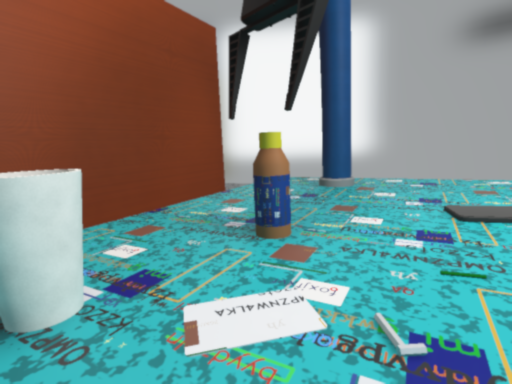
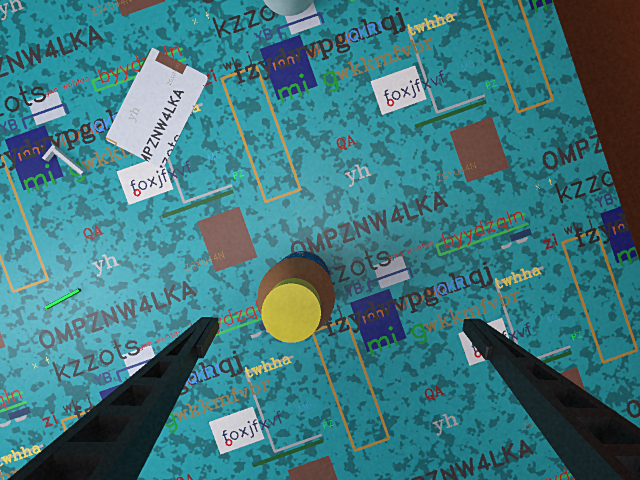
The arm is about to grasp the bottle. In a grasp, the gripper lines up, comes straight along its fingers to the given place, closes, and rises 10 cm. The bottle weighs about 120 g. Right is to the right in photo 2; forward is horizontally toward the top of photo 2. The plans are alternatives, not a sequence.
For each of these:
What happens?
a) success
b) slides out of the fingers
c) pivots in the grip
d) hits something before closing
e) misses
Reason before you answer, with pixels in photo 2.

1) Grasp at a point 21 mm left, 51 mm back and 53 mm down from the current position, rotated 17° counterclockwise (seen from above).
Open fingertips: [214, 413] and [381, 362]
Their height above the table: 96 mm
Way in: clear.
Between the pads: nothing. They close 32 mm to the side of it.
Answer: e

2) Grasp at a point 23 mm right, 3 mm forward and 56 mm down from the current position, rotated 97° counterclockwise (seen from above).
Open fingertips: [365, 205] and [385, 376]
Their height above the table: 94 mm
Way in: clear.
Between the pads: nothing. They close 28 mm to the side of it.
Answer: e

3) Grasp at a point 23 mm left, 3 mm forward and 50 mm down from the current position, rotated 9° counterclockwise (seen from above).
Open fingertips: [204, 308] and [381, 282]
Their height above the table: 100 mm
Way in: clear.
The fingers overlap it by 29 mm from their tips.
Width at the pads: 33 mm
Once gripped, the pads press on it about 25° from head-on.
Weight: about 120 g
Center of mass: [299, 288]
The pads can hold that.
Answer: a

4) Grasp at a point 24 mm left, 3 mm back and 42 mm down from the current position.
Open fingertips: [196, 307] and [383, 309]
Their height above the table: 108 mm
Way in: clear.
The fingers overlap it by 21 mm from their tips.
Width at the pads: 27 mm
Once gripped, the pads press on it head-on.
Weight: about 120 g
Center of mass: [299, 288]
The pads can hold that.
Answer: a

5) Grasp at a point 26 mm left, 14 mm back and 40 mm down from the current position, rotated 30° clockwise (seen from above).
Open fingertips: [203, 283] and [366, 377]
Their height above the table: 109 mm
Way in: clear.
The fingers overlap it by 10 mm from their tips.
They meet a corner or a slope.
That's too steep for friction to hold.
Answer: b
